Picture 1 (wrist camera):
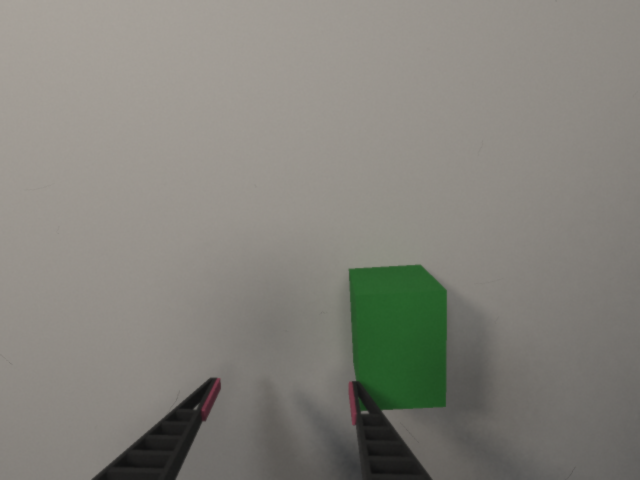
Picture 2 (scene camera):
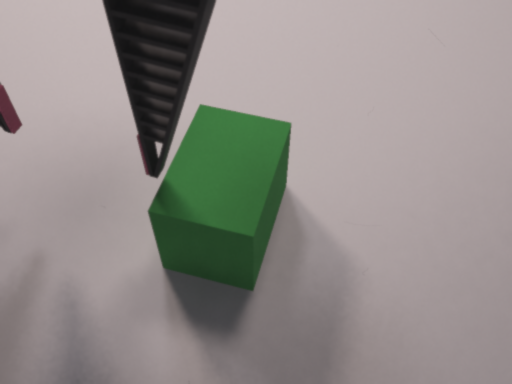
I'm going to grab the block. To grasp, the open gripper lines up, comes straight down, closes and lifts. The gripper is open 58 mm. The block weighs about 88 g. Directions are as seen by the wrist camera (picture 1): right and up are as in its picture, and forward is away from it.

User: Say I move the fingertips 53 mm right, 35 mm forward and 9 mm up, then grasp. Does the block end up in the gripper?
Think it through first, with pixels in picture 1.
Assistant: Open fingertips: [334, 341] and [438, 344]
Their height above the table: 9 mm
Way in: clear.
The fingers overlap it by 33 mm from their tips.
Width at the pads: 40 mm
Once gripped, the pads press on it head-on.
Weight: about 88 g
Center of mass: [393, 331], 13 mm horizontally from the middle of where it's gripped
The pads can hold that.
Answer: Yes
